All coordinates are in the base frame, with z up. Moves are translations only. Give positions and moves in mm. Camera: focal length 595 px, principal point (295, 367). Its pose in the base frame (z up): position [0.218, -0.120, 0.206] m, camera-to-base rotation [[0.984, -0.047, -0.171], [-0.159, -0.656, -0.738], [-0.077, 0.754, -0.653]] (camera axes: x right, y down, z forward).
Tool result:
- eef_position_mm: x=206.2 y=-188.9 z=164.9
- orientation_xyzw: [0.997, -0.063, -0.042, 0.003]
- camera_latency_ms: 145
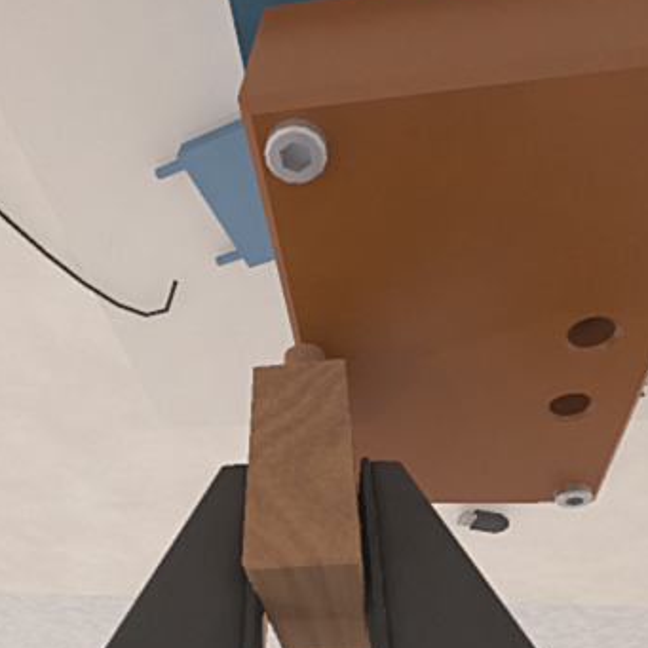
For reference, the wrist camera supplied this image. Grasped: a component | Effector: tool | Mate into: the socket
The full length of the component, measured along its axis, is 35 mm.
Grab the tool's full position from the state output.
x=206.2 y=-188.9 z=164.9

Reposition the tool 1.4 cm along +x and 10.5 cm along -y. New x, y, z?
x=220.2 y=-293.9 z=164.9

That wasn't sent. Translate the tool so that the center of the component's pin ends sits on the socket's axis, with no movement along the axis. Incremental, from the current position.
x=39.9 y=-0.7 z=0.0
